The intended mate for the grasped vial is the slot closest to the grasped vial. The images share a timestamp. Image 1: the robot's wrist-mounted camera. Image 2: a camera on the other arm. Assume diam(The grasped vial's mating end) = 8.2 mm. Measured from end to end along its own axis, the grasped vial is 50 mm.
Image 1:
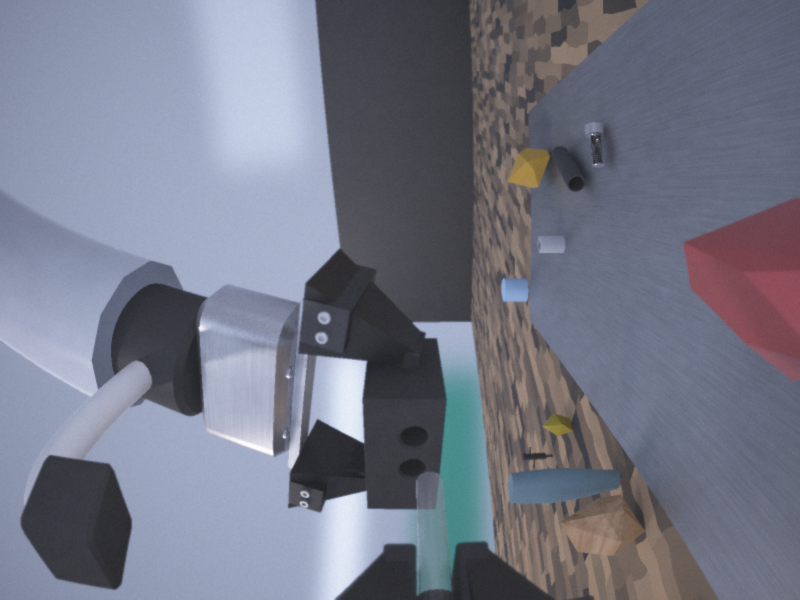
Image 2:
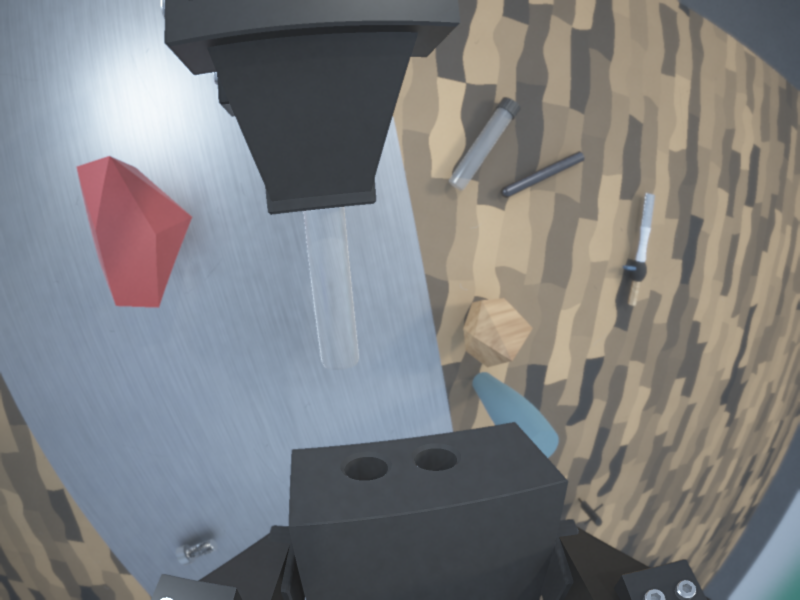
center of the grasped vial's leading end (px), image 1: [429, 479]
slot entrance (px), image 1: [414, 438]
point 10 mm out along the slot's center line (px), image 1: [415, 456]
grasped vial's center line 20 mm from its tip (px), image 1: [432, 527]
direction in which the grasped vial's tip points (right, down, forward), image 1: [0.02, -0.36, 0.93]
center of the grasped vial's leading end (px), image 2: [340, 363]
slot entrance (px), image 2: [366, 465]
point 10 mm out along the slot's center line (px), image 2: [363, 428]
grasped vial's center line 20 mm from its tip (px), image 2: [330, 272]
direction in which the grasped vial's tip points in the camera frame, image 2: [0.08, 0.96, 0.25]
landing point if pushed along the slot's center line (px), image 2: [348, 458]
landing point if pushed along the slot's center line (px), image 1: [425, 430]
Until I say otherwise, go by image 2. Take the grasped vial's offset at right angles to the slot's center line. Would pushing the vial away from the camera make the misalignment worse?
Yes
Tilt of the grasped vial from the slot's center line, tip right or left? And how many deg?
2.7° right
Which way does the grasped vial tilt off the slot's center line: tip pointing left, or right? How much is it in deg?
2.7° right
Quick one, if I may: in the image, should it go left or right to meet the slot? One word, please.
right
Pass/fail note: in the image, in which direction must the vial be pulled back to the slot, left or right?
Right
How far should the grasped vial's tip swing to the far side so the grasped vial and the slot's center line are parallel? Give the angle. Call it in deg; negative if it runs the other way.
-0.8
